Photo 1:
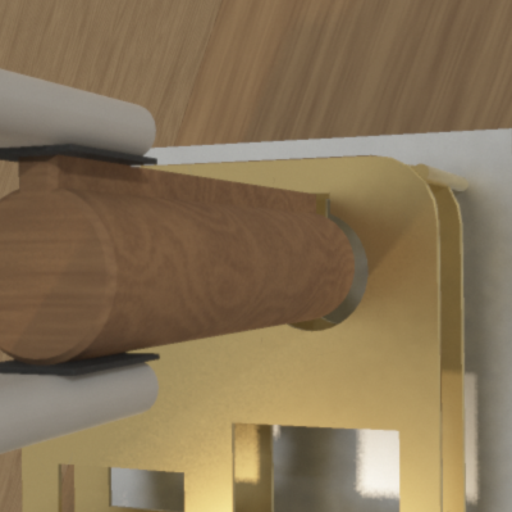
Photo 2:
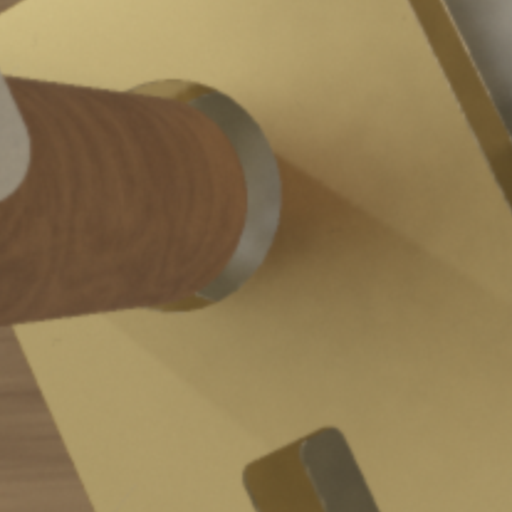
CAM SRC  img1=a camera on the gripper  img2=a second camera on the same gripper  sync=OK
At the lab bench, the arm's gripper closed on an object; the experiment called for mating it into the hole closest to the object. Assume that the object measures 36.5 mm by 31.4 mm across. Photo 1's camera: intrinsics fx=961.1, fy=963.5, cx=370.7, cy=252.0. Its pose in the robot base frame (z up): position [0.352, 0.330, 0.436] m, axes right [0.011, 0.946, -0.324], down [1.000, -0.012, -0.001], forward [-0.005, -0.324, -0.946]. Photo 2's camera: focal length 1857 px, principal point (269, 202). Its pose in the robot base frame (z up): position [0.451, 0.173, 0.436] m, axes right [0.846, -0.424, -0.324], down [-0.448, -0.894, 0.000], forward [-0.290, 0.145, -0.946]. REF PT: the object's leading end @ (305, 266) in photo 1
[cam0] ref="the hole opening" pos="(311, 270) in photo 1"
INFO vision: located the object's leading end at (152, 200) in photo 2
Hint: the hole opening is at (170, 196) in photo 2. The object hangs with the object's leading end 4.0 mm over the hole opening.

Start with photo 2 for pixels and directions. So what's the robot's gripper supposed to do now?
It's lined up and straight, so push it straight in.
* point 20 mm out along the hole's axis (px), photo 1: (283, 272)
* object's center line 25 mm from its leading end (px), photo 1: (269, 267)
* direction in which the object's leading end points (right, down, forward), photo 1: [0.32, 0.00, 0.95]
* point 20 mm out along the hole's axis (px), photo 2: (117, 195)
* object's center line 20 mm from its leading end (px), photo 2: (97, 200)
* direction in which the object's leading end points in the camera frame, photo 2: [0.32, 0.00, 0.95]
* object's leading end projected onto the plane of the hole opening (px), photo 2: (162, 200)
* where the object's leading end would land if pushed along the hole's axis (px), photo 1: (310, 265)
